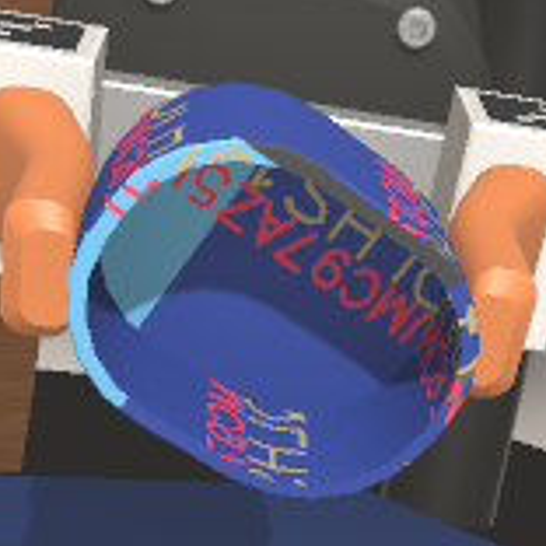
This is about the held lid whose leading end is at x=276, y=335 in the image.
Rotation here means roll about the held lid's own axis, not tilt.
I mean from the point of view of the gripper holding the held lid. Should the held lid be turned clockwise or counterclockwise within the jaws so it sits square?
clockwise
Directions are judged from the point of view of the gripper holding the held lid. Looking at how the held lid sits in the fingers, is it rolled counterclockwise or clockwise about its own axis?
counterclockwise
